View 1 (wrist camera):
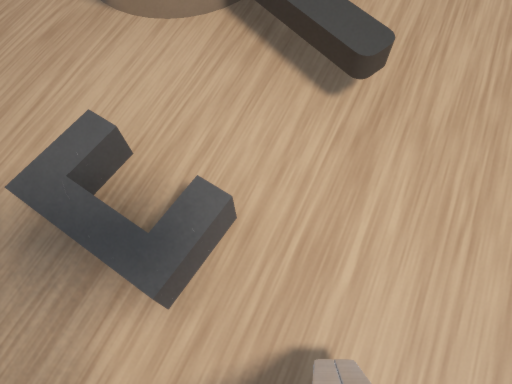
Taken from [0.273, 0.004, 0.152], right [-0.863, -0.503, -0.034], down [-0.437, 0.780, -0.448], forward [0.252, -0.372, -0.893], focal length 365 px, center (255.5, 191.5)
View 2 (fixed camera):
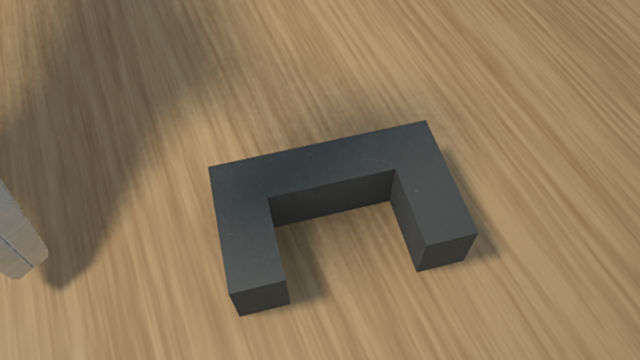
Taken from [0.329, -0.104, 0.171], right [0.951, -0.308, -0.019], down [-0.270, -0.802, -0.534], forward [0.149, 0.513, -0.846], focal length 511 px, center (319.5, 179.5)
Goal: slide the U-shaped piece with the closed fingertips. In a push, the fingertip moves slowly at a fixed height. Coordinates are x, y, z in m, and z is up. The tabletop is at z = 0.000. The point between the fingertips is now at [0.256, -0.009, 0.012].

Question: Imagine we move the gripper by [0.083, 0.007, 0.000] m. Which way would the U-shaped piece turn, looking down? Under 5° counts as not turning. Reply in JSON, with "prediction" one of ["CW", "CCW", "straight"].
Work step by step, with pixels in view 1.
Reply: The push goes from [333, 367] to [132, 267].
In view 1, it goes mostly left.
The center of mass is at [118, 212].
The push's line passes below the center of mass.
Pushing left, below the center of mass, turns it clockwise.
Answer: {"prediction": "CW"}
